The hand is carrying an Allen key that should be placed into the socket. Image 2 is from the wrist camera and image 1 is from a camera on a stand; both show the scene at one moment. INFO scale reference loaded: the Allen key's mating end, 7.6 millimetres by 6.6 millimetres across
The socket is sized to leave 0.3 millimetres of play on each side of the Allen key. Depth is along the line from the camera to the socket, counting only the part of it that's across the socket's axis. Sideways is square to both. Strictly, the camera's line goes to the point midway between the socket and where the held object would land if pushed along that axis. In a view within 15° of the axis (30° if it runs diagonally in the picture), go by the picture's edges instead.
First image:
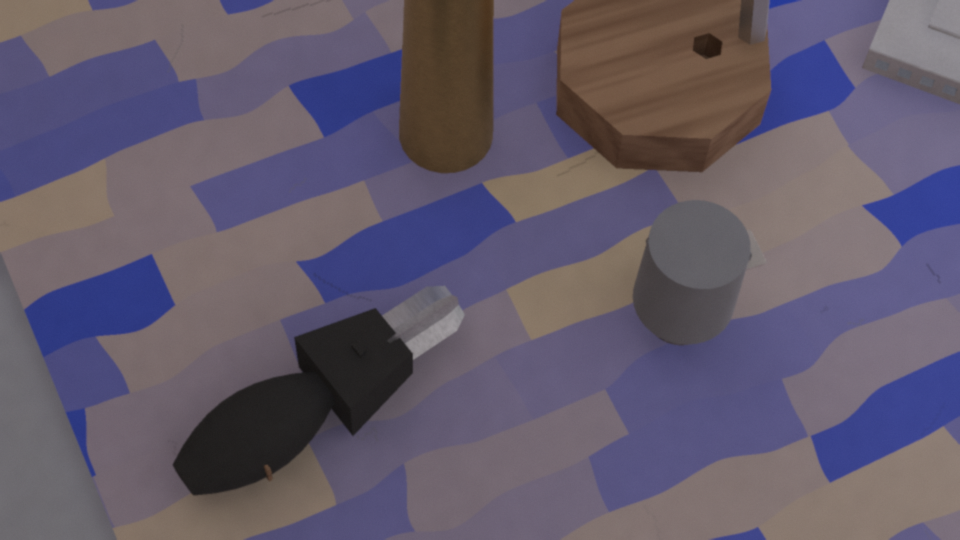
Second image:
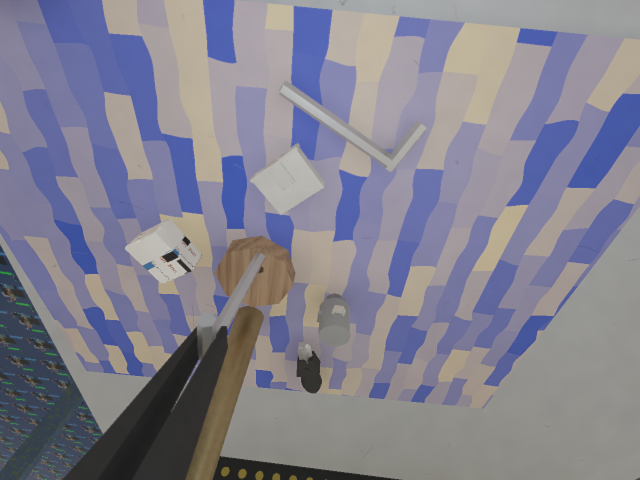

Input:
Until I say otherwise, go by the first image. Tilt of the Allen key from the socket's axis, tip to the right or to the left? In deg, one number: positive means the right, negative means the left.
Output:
7

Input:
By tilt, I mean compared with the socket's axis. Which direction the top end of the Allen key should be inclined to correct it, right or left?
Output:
It should be inclined to the right.

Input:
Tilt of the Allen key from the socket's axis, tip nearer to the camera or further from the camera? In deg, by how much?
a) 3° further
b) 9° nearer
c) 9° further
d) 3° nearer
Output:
d

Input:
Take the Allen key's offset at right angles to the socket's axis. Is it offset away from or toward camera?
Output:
Away

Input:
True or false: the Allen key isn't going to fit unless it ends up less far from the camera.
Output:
True

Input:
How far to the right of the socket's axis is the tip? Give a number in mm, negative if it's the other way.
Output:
9.9

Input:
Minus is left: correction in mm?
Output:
-9.9 mm

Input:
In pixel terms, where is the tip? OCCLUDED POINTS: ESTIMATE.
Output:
(752, 34)

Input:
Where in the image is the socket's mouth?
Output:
(707, 46)

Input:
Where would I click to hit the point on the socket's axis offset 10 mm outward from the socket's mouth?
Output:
(713, 21)

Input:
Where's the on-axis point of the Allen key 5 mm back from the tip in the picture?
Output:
(753, 21)

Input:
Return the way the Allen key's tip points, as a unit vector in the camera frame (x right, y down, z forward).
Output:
[0.07, 0.56, 0.83]

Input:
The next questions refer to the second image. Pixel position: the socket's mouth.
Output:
(258, 269)

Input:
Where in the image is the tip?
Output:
(260, 256)

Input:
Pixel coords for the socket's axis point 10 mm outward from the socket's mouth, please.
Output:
(254, 278)

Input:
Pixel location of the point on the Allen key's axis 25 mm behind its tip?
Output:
(245, 282)

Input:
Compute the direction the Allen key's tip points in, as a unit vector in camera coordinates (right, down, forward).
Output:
[0.18, -0.57, 0.80]

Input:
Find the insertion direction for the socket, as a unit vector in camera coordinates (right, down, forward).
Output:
[0.05, -0.54, 0.84]

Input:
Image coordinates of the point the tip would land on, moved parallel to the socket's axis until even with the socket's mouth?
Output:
(260, 255)

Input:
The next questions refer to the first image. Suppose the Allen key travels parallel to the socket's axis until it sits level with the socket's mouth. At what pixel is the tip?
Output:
(751, 36)
